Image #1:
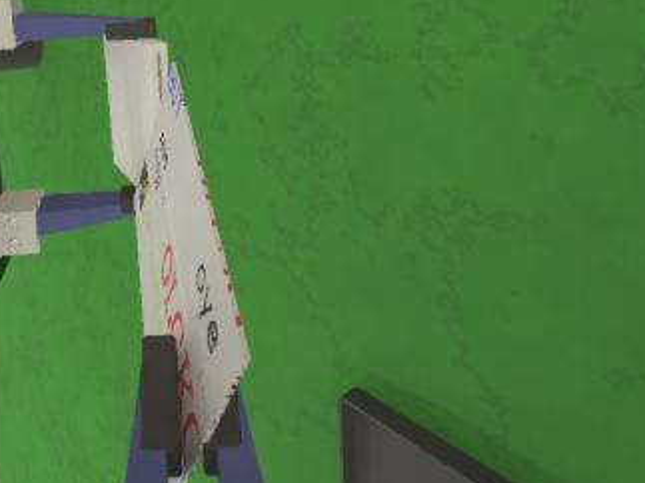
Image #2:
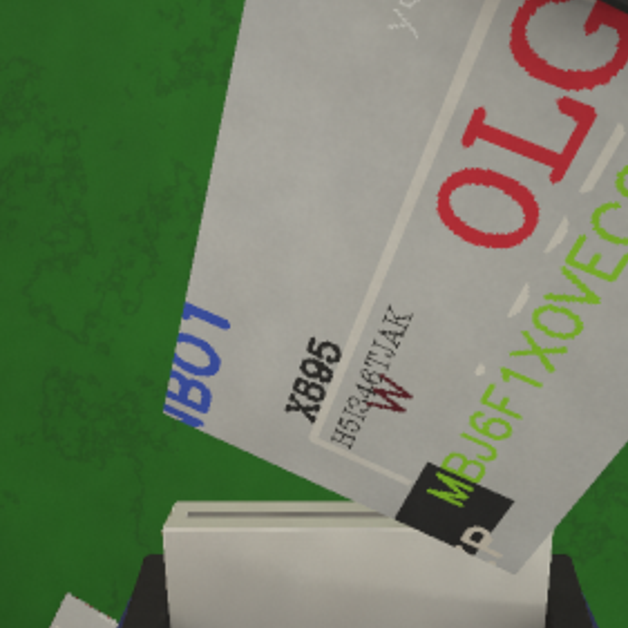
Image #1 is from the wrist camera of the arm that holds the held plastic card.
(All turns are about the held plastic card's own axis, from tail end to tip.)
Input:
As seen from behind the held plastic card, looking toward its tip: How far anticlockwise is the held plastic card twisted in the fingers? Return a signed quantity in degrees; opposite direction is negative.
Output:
-16
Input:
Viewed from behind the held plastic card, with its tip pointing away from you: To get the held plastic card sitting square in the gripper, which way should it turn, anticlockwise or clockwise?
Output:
Anticlockwise
